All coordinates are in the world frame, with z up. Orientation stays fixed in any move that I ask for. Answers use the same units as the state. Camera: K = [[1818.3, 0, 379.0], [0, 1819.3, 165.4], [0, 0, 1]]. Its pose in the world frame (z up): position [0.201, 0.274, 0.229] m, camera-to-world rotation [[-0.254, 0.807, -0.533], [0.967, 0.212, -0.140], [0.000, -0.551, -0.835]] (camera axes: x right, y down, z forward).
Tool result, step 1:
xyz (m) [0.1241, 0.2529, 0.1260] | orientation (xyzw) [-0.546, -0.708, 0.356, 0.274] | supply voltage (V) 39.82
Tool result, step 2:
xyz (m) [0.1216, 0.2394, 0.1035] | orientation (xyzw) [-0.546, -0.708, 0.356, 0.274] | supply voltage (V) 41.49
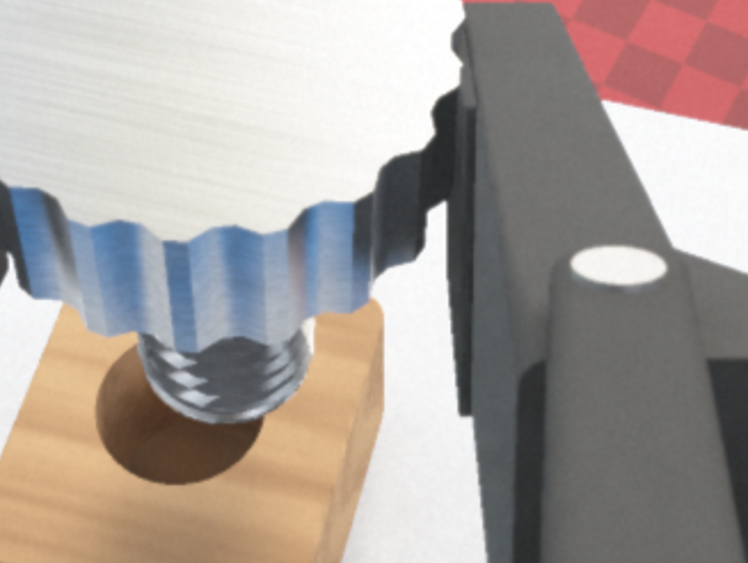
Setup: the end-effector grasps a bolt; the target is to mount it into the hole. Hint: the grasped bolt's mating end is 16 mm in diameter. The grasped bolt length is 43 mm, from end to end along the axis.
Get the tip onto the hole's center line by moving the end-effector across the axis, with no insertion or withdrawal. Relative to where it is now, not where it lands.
[0.0015, -0.0050, 0.0000]
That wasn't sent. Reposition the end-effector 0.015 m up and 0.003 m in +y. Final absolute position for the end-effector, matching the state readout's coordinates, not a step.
[0.1216, 0.2424, 0.1185]
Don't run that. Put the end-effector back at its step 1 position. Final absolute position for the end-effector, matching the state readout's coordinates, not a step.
[0.1241, 0.2529, 0.1260]
